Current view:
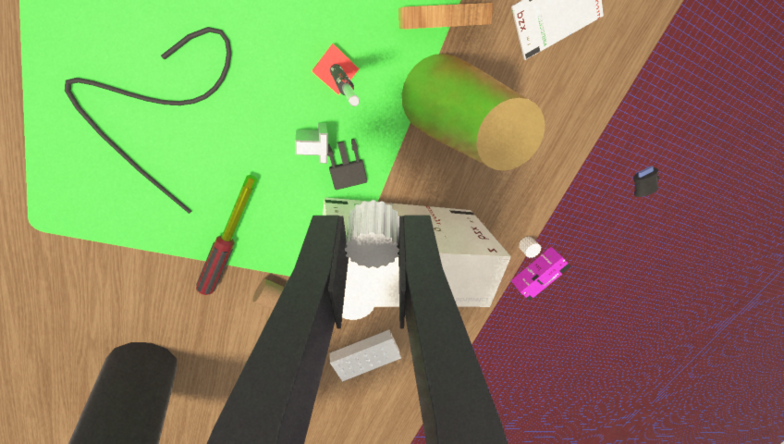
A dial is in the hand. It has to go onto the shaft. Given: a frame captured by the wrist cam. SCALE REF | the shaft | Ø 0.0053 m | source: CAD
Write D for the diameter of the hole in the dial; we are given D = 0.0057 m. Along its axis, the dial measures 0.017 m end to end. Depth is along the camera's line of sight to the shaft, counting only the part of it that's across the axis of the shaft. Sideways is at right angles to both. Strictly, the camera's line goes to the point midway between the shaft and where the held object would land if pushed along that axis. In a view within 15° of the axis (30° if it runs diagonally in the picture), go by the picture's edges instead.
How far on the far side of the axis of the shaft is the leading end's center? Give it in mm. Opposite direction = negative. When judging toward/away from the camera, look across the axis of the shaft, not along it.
31.1
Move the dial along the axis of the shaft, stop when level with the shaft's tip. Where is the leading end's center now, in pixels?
(355, 164)
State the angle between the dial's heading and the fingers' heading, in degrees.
0
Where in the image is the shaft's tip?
(354, 101)
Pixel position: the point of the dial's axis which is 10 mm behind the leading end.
(372, 237)
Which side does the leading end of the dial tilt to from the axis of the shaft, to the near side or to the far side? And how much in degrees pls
11° to the near side
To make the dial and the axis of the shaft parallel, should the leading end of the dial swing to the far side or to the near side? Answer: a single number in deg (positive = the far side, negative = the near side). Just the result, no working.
11
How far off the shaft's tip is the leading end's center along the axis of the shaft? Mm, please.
Can't tell exactly when looking along the axis: roughly 52 to 72 mm. A side view would help.
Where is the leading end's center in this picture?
(373, 219)
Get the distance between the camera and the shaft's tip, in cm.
18.8 cm
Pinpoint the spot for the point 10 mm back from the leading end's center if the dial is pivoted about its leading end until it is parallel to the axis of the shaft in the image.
(378, 231)
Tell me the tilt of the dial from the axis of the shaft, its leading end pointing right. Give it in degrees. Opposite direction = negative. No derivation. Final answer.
16
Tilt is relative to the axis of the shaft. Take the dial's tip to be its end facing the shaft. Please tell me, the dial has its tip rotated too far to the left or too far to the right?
Too far to the right.
